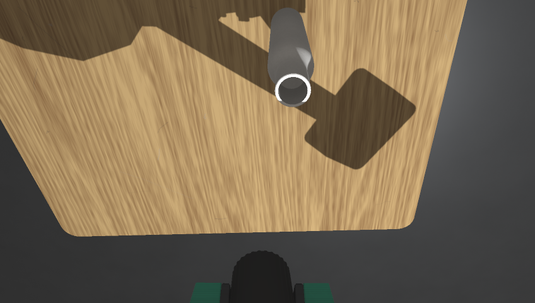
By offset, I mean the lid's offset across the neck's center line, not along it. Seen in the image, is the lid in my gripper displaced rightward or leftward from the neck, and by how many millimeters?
Leftward, 9.7 mm
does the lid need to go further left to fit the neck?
no
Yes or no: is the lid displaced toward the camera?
No
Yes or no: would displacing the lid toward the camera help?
Yes
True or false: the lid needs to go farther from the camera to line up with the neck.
False
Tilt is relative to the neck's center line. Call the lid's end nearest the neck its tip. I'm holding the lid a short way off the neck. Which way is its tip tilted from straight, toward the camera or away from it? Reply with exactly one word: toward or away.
away
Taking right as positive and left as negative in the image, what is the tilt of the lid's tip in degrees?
-3.8°
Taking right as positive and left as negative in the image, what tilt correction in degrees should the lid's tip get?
3.8°
